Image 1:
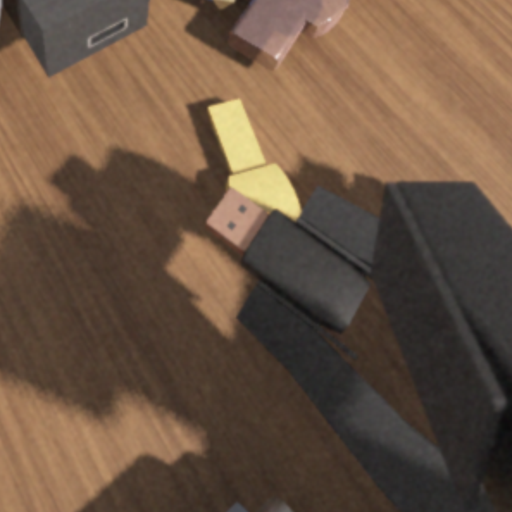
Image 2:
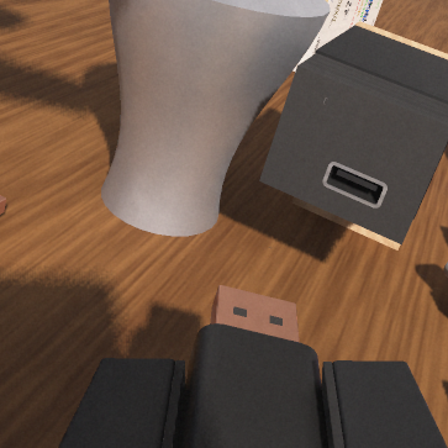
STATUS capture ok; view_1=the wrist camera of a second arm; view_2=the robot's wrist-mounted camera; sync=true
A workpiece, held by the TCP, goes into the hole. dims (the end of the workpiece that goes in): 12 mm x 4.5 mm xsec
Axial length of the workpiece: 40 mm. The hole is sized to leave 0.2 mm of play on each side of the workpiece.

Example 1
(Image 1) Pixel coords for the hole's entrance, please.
(108, 32)
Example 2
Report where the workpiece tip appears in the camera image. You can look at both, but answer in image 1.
(217, 206)
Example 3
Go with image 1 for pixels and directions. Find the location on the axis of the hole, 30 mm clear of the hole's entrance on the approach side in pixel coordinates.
(161, 112)
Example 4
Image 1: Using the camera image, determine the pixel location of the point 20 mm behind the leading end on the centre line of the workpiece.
(283, 255)
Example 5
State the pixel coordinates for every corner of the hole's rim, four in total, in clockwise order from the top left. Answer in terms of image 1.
(90, 38), (125, 19), (125, 27), (90, 45)
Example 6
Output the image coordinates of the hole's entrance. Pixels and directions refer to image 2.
(354, 184)
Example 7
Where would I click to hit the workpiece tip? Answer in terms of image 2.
(253, 305)
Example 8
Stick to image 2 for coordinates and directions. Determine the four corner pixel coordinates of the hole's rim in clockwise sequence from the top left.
(332, 164), (384, 186), (376, 205), (325, 183)
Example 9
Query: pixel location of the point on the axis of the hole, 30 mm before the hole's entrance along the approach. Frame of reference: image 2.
(318, 240)
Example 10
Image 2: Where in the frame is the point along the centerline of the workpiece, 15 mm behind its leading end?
(253, 373)
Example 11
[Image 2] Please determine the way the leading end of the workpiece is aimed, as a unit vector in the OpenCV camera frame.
[0.01, -0.37, 0.93]
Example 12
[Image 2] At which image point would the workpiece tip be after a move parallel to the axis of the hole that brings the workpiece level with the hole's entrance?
(347, 172)
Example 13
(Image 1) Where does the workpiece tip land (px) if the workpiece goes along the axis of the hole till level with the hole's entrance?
(101, 33)
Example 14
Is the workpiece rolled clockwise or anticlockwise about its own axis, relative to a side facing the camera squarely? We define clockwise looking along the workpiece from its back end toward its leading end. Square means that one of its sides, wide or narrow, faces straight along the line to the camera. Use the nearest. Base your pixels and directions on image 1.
clockwise
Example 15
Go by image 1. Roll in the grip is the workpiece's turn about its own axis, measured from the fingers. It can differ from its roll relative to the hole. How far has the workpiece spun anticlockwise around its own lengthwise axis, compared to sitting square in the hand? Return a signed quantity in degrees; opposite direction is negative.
-15.6
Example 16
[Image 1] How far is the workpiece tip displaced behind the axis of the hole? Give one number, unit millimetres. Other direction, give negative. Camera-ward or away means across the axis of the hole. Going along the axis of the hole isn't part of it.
-2.7
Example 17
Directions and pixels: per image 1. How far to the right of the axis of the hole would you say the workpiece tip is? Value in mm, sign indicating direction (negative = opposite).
-1.7
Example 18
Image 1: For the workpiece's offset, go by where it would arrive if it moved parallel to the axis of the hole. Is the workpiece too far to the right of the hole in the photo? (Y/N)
N
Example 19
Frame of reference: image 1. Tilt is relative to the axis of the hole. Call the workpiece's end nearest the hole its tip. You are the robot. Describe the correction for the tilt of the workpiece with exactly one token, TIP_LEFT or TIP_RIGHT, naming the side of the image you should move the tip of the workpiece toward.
TIP_RIGHT
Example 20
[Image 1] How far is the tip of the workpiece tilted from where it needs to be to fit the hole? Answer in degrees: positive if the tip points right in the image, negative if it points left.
-20.5°
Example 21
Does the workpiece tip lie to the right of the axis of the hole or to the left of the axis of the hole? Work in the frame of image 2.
left
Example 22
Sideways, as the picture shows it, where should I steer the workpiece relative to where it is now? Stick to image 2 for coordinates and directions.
Further right
